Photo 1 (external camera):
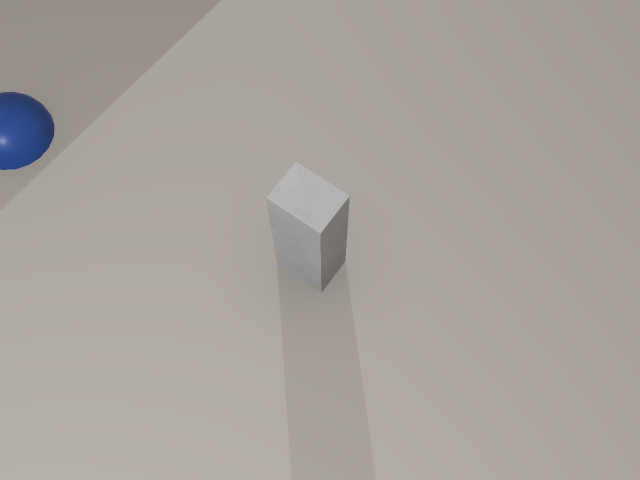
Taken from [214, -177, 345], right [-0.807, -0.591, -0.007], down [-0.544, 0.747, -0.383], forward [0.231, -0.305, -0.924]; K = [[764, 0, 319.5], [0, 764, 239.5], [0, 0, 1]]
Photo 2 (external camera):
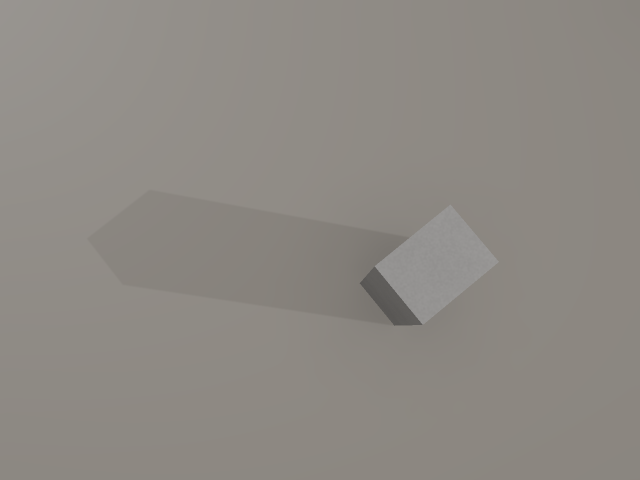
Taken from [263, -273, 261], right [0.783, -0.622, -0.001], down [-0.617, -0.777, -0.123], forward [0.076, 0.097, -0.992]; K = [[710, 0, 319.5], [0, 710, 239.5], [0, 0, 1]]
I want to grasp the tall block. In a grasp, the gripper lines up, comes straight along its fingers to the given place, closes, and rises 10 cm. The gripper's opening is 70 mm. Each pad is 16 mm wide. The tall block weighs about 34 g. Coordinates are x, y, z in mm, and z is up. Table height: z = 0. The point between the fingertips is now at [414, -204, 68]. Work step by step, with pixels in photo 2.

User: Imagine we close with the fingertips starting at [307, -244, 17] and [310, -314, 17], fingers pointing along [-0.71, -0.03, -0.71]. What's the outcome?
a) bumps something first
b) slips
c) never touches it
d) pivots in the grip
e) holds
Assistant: Open fingertips: [368, 182] and [504, 335]
Their height above the table: 17 mm
Way in: clear.
The fingers overlap it by 11 mm from their tips.
Width at the pads: 19 mm
Once gripped, the pads press on it head-on.
Weight: about 34 g
Center of mass: [418, 274]
The pads can hold that.
Answer: e
